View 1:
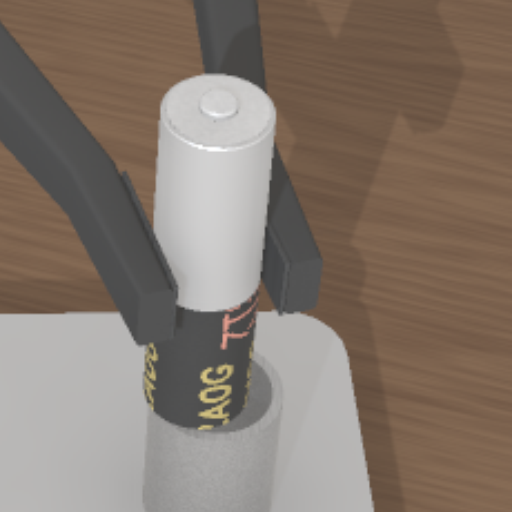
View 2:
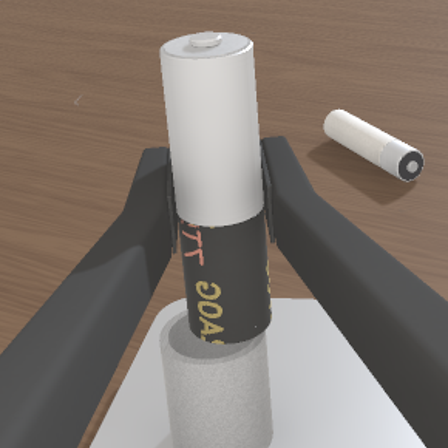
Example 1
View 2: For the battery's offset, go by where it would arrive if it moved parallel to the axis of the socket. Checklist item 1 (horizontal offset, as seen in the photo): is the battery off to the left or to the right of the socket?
Right
